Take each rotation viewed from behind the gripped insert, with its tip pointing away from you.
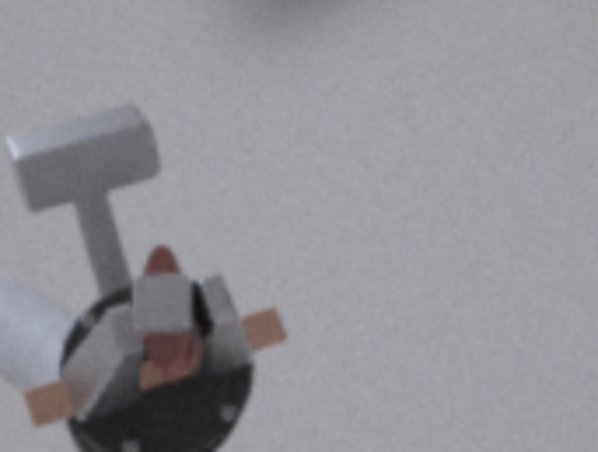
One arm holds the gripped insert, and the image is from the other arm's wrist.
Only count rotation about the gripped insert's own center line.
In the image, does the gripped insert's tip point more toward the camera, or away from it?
Toward
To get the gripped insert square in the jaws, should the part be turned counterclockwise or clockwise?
Clockwise
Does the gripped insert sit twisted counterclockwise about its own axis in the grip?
Yes
